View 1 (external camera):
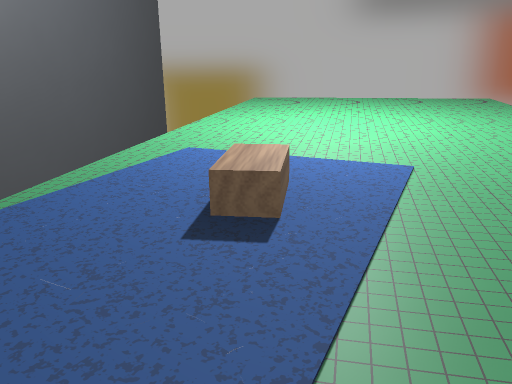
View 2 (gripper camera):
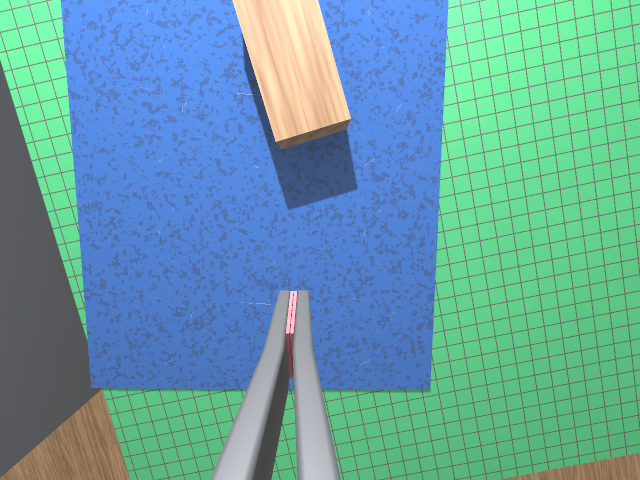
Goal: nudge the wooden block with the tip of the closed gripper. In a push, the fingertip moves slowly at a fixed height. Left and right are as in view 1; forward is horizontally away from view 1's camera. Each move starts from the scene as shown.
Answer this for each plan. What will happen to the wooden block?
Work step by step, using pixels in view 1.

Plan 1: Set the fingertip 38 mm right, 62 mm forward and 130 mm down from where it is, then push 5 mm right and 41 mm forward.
Center of mass: (254, 176)
Path: (240, 210) to (249, 192)
Looking along the push, its line passes 1 mm left of the center of mass.
That leaves almost no lever to turn it.
Answer: It slides along with almost no turn.

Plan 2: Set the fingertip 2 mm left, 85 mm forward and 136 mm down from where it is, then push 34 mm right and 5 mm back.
Center of mass: (254, 176)
Path: (187, 208) to (232, 209)
Looking along the push, its line passes 49 mm right of the center of mass.
Pushing on the right turns it counterclockwise.
Answer: It slides, and turns counterclockwise by about 20° (seen from above).

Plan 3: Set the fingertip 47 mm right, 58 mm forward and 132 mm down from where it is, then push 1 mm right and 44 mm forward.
Center of mass: (254, 176)
Path: (253, 214) to (254, 195)
The line of the push goes through the center of mass.
That leaves almost no lever to turn it.
Answer: It slides along with almost no turn.
